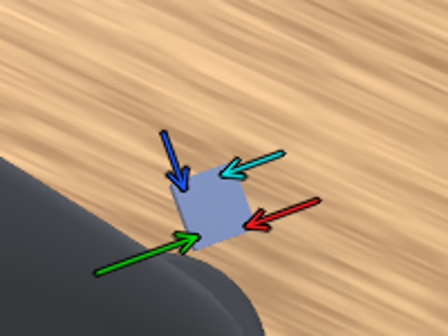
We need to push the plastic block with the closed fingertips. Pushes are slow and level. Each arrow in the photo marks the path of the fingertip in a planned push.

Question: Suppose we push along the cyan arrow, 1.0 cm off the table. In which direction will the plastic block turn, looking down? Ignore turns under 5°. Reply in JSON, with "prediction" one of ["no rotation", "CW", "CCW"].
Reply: {"prediction": "CCW"}
